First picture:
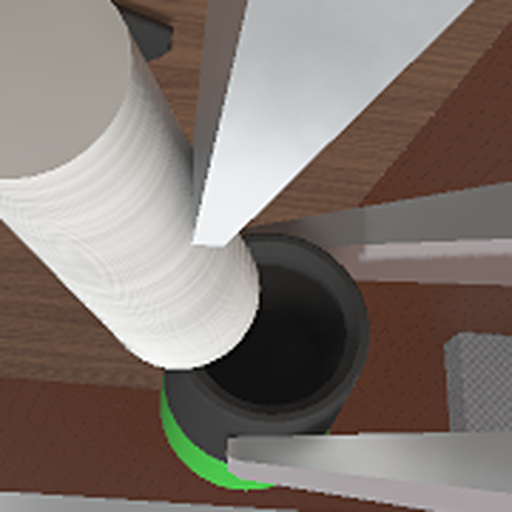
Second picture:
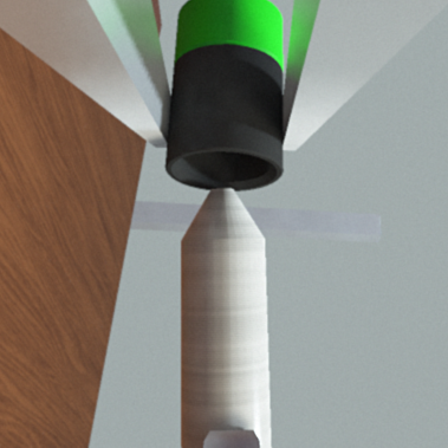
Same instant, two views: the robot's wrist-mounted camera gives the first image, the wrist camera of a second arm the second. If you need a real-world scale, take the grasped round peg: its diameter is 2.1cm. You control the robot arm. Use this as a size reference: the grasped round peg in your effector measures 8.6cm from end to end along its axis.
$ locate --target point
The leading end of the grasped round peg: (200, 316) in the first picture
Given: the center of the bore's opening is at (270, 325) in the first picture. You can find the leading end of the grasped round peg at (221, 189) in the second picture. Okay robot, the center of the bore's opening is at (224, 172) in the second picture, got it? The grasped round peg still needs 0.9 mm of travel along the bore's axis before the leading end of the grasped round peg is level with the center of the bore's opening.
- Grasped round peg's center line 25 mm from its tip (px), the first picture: (162, 265)
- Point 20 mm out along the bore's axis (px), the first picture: (284, 279)
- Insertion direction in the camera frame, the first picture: [-0.04, 0.41, 0.91]
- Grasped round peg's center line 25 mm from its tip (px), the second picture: (223, 291)
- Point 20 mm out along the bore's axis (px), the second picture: (221, 254)
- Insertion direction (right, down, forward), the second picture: [0.01, -0.89, 0.46]
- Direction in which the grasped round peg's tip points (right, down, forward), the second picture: [-0.03, -0.97, 0.22]
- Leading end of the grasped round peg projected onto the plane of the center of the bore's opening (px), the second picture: (221, 186)
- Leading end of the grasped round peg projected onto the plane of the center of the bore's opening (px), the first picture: (199, 317)
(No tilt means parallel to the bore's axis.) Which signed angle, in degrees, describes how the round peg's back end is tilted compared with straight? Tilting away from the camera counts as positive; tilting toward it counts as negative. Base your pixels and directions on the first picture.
-6°
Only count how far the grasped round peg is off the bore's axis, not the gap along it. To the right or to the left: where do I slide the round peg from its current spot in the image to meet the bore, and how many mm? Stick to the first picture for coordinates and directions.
To the right, 10 mm
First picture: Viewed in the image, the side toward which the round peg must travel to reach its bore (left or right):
Right
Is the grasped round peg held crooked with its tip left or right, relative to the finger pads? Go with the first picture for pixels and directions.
Right
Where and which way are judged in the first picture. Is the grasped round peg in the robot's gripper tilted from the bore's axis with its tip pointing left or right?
Right
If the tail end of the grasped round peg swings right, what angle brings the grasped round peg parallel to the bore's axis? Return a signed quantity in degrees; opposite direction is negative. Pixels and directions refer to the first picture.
13
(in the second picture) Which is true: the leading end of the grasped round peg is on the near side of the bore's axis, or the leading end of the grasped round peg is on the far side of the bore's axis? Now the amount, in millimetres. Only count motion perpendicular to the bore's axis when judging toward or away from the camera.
10 mm to the far side
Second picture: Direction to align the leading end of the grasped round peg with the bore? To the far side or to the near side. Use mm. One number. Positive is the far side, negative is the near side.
-10
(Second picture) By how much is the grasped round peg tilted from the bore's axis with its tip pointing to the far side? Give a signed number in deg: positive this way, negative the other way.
-14
